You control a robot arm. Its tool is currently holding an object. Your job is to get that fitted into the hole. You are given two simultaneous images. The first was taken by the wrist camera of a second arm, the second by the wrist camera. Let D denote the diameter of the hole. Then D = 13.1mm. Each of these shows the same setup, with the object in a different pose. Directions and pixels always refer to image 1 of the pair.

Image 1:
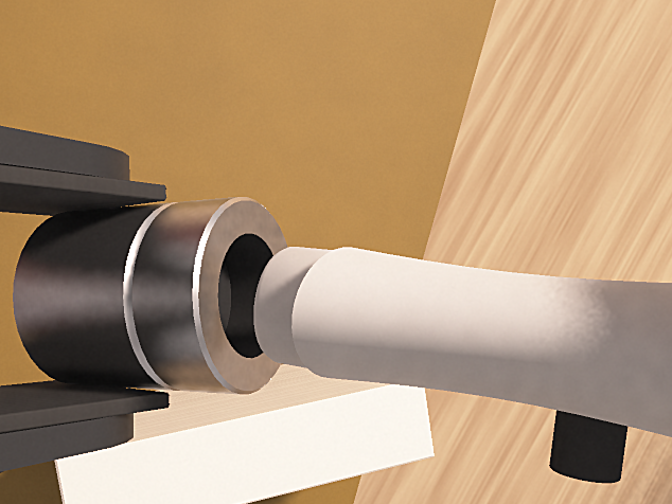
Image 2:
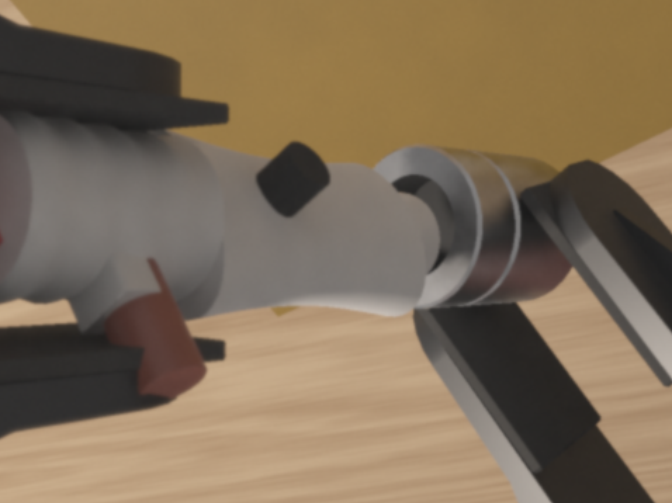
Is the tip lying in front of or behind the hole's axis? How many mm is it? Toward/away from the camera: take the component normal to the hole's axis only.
In front, 2.9 mm

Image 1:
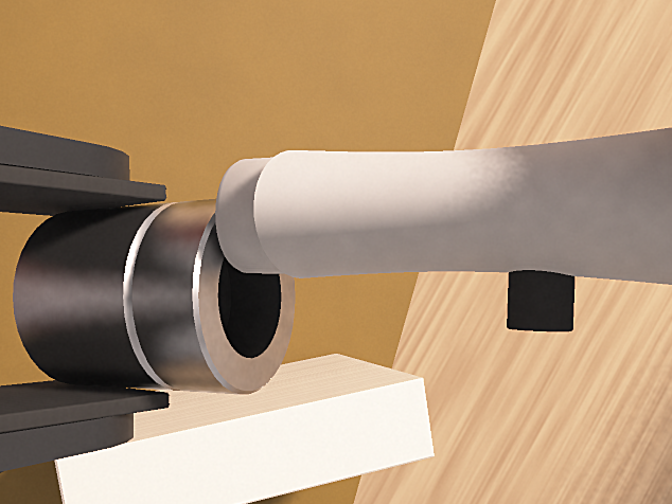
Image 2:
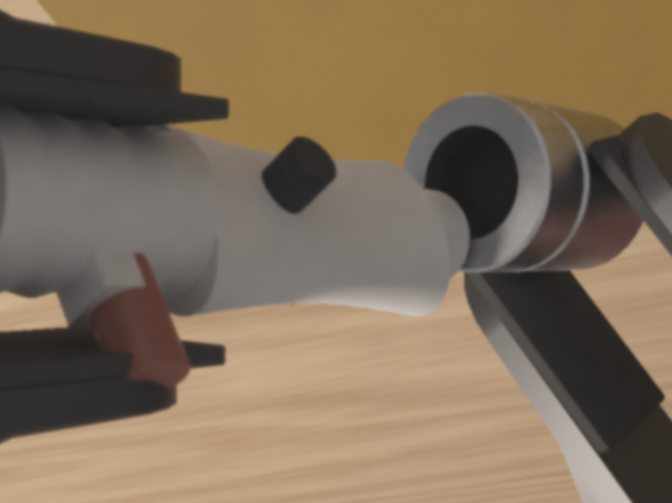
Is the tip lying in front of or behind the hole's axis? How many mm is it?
In front, 1.8 mm

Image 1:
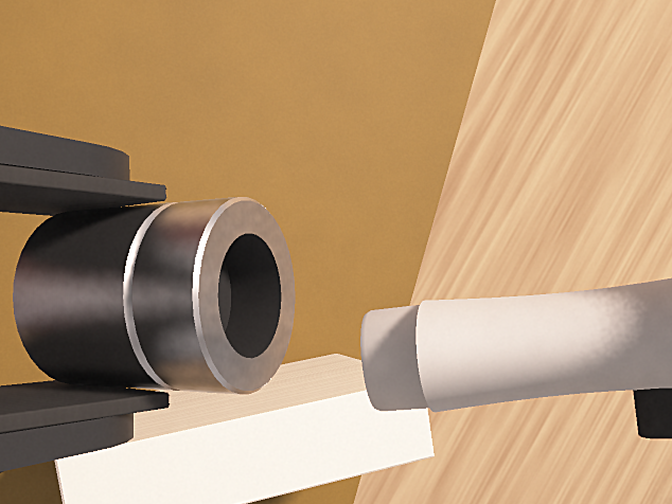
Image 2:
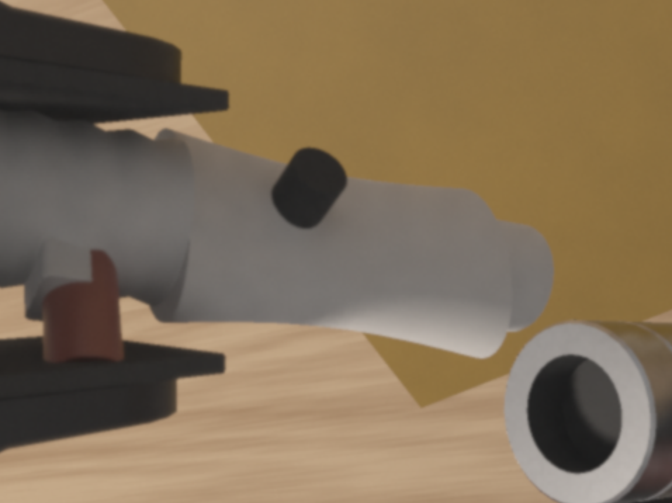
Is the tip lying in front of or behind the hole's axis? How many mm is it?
Behind, 12.8 mm

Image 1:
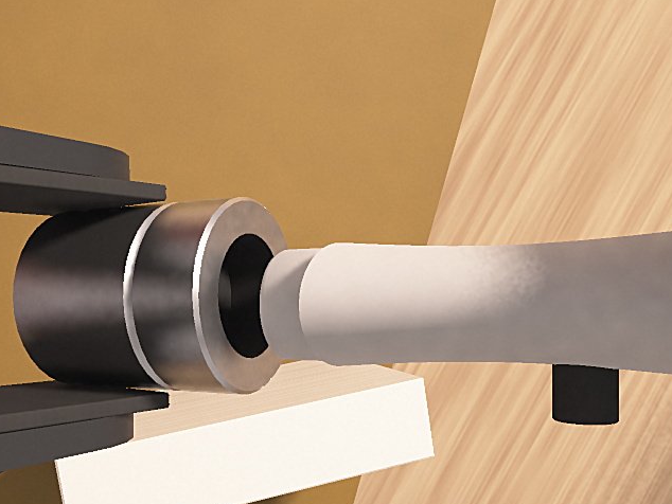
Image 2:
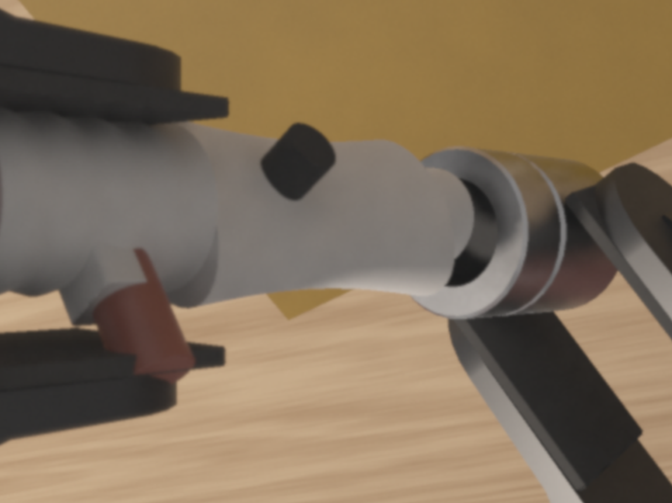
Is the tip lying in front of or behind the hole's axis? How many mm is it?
Behind, 1.4 mm

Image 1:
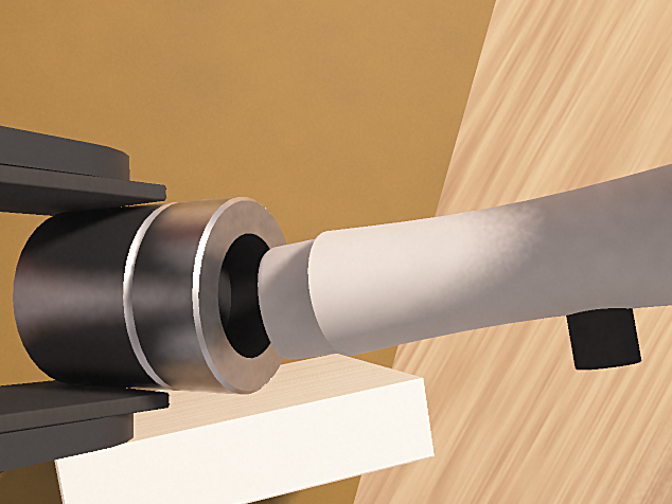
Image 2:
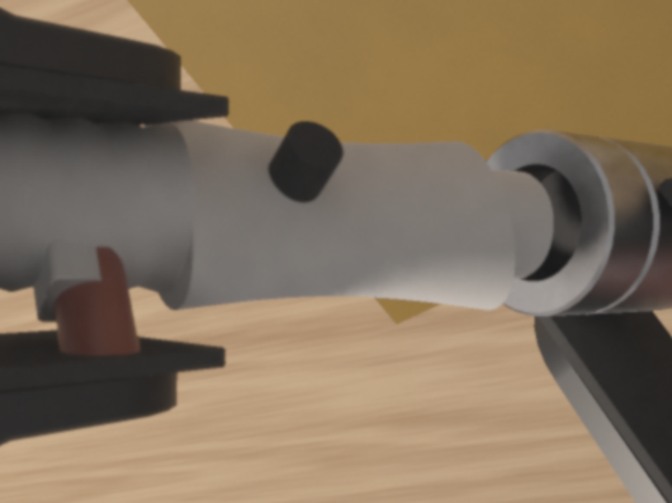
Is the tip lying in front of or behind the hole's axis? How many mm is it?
In front, 1.2 mm
